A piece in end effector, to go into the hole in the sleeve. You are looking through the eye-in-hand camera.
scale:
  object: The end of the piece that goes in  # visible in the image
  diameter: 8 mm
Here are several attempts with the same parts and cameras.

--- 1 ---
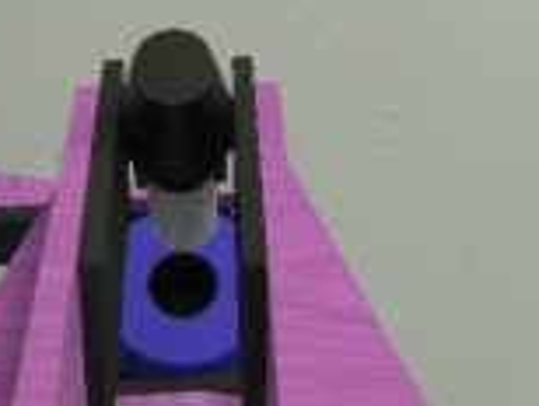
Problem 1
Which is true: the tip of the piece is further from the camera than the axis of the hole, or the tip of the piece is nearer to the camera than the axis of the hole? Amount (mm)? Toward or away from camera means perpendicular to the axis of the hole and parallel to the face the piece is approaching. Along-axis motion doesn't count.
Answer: 2 mm nearer
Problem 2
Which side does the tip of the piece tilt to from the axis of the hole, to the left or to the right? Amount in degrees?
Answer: 0 degrees
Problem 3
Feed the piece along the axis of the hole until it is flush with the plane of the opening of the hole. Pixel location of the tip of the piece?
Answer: [189, 298]

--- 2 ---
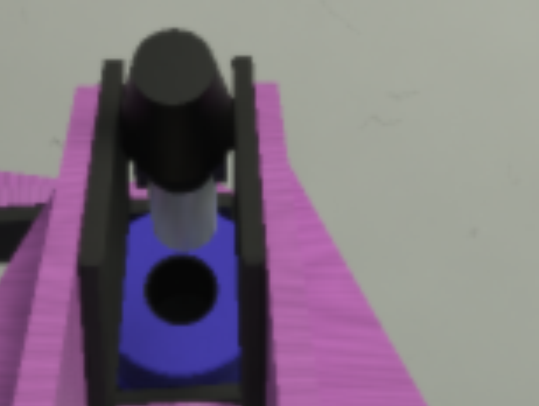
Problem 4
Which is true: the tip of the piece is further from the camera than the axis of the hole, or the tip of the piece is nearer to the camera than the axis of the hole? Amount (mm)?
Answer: 2 mm further
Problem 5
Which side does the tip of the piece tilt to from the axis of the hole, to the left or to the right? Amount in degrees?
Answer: 0 degrees
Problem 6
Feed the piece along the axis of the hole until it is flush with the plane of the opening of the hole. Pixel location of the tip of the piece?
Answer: [188, 274]

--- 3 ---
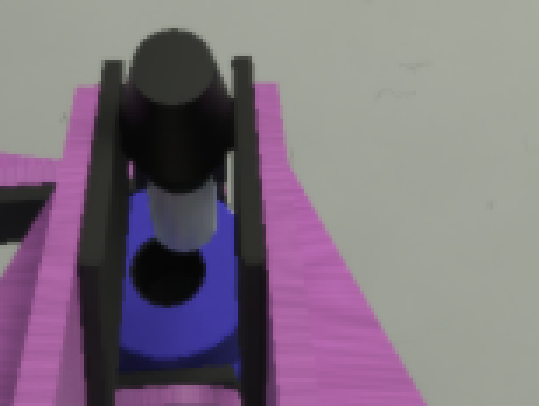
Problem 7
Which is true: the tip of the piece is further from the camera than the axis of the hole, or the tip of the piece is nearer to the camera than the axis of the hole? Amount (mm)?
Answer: 1 mm further
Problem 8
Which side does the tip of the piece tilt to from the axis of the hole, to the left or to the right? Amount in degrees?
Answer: 2 degrees left
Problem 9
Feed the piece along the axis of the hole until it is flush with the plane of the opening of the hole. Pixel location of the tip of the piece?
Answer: [192, 260]

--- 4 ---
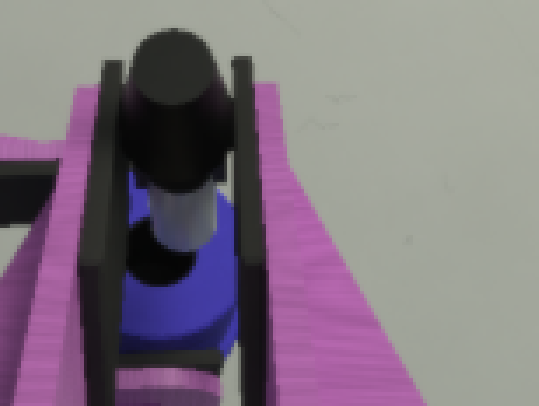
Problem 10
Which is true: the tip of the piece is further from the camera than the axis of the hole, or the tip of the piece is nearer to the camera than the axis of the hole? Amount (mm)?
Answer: 0 mm
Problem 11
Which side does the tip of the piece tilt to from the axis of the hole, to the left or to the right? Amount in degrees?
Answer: 5 degrees right
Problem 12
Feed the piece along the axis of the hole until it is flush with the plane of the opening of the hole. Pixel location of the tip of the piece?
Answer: [177, 255]
